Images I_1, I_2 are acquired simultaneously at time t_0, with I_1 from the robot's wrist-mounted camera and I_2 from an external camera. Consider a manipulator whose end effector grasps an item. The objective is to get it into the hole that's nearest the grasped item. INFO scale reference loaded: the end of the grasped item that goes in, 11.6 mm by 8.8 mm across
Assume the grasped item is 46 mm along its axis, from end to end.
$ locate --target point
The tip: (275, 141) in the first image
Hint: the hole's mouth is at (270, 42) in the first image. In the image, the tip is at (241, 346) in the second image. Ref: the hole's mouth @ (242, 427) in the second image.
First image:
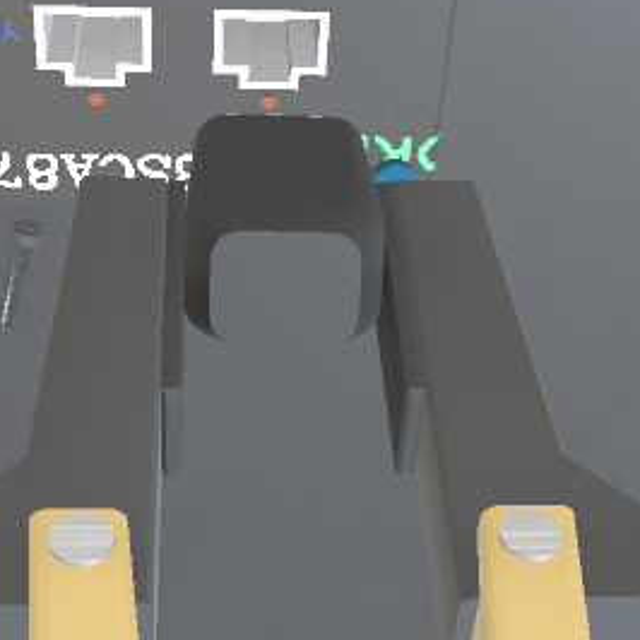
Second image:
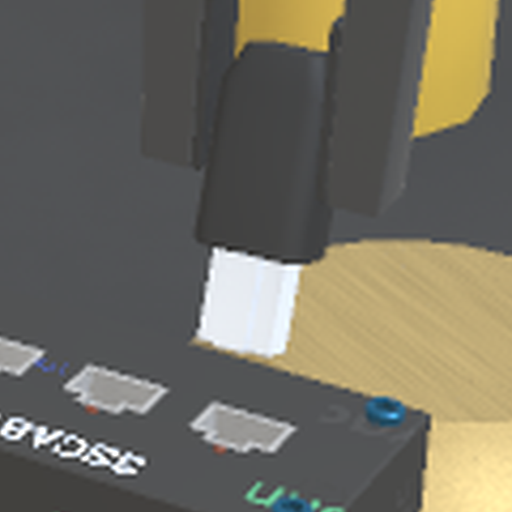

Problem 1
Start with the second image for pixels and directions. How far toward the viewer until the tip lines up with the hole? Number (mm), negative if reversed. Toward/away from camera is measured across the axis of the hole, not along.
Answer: -3.4
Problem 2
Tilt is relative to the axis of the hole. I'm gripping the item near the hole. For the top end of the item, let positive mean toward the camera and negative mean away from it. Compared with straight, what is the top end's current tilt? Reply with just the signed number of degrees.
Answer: -18
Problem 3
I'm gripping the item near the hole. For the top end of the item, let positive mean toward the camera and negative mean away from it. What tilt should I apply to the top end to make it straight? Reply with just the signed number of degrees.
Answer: 18
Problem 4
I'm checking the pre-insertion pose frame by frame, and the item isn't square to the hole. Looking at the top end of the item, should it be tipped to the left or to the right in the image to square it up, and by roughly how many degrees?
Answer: To the left, about 5°
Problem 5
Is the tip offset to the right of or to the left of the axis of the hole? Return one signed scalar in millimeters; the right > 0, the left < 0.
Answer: -1.2
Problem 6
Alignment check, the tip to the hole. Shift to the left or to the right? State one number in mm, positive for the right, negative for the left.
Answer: +1.2
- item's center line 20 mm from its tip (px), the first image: (279, 195)
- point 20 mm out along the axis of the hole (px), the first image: (276, 135)
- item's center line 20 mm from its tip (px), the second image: (264, 218)
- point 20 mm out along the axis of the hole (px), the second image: (252, 313)
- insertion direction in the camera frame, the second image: [0.01, 0.91, 0.40]
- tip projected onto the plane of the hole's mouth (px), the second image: (233, 437)
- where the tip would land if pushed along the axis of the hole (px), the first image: (270, 68)
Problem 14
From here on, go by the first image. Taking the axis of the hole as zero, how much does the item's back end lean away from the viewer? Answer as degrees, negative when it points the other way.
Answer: -19
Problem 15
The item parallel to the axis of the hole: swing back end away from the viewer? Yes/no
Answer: yes
